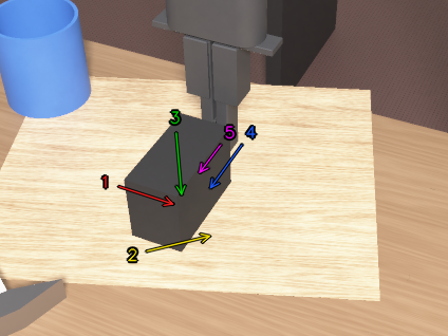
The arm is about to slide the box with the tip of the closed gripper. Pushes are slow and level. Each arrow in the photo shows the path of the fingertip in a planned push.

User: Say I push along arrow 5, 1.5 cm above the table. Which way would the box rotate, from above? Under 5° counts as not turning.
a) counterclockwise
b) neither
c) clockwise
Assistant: b
